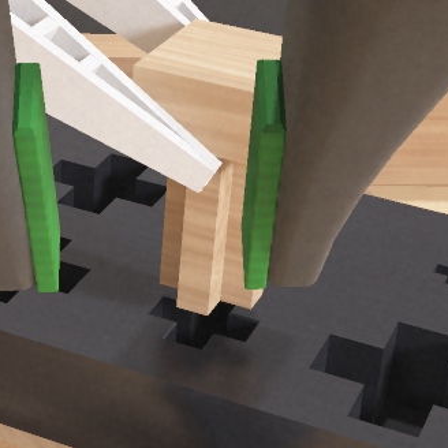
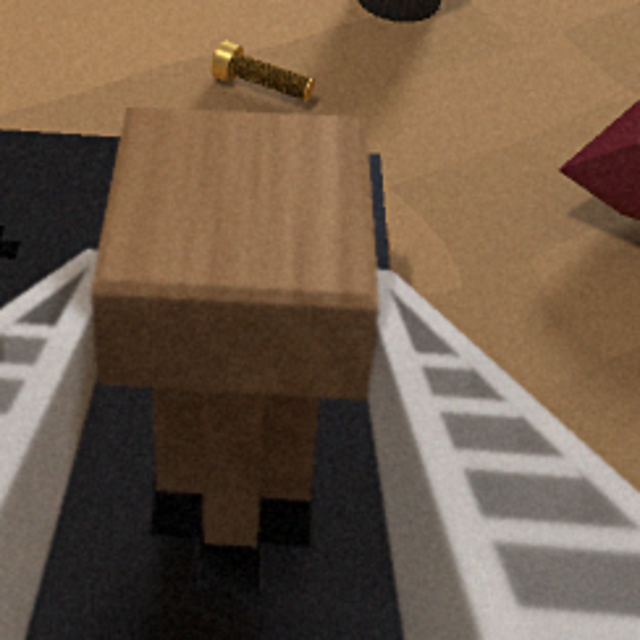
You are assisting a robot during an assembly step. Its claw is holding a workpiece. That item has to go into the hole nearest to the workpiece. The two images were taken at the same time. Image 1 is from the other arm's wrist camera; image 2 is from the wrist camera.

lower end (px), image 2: [234, 472]
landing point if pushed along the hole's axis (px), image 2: [232, 503]
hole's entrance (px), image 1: [202, 317]
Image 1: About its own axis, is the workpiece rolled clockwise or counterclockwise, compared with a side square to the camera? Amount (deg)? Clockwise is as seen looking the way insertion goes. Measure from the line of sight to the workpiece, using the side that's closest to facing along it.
clockwise, 19.2°
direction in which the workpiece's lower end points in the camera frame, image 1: [-0.06, 0.88, 0.47]
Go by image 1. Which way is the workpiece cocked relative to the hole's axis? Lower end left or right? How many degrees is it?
left, 0.4°
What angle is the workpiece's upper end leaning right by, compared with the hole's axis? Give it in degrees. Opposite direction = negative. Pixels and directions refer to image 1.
0.4
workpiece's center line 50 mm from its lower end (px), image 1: [232, 57]
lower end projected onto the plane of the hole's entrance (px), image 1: [208, 318]
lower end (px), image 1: [210, 288]
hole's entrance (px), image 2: [231, 511]
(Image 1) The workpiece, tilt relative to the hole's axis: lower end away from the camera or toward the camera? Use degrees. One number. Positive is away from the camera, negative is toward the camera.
-1.5
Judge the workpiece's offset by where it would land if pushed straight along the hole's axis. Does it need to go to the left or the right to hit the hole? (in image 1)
left
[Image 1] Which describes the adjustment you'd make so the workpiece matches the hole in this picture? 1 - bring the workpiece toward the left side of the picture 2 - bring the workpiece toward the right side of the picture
1
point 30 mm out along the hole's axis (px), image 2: [241, 370]
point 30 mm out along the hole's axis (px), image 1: [213, 188]
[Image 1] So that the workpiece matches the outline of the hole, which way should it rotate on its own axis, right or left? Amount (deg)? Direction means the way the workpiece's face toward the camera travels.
0.0°
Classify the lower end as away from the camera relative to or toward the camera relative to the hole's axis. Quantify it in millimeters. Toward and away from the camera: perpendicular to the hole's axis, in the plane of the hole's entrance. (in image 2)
away, 1.2 mm
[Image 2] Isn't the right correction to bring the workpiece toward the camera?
Yes
